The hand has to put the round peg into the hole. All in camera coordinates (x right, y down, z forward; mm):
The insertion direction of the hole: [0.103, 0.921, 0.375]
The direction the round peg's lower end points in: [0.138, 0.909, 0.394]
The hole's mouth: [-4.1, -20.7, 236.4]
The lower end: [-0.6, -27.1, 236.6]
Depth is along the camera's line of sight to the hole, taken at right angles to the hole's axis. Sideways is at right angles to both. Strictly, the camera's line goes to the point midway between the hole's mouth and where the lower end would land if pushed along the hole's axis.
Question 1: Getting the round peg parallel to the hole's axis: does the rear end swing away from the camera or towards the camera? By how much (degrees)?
1.2° away

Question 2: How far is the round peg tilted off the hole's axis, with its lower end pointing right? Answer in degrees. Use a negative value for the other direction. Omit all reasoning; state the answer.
2.1

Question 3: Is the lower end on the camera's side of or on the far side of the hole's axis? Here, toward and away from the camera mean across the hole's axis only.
far side

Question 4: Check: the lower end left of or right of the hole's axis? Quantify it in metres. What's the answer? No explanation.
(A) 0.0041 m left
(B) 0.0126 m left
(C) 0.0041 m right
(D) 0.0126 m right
C
